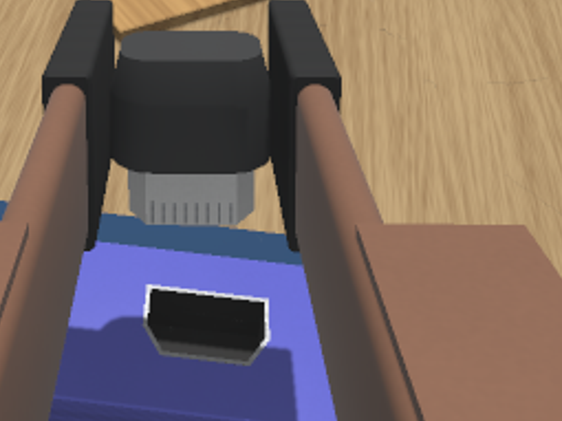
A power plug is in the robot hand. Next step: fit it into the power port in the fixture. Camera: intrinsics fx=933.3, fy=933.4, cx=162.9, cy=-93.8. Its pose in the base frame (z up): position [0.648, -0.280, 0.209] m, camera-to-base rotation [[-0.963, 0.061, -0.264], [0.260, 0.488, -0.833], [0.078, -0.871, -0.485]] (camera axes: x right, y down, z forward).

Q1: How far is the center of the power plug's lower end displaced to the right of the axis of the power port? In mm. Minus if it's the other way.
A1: -5.2

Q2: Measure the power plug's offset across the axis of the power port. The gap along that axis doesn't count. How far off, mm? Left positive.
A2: 5.2 mm
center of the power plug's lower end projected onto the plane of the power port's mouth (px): (177, 317)

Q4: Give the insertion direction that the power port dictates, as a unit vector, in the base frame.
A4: [0.00, 0.00, -1.00]
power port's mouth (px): (206, 324)

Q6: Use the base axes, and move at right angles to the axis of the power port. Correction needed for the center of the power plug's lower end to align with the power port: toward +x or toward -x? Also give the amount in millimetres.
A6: 4.6 mm -x

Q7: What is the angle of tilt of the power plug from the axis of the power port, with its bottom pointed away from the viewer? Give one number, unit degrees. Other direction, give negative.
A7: -19
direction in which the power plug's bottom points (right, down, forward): [0.01, 0.99, 0.17]
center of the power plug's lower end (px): (191, 207)

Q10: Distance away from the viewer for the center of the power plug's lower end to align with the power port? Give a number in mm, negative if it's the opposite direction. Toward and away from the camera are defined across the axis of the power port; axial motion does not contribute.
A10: -0.4

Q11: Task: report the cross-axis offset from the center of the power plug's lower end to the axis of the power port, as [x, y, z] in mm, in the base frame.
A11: [-4.6, 2.5, 0.0]
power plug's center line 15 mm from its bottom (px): (191, 120)
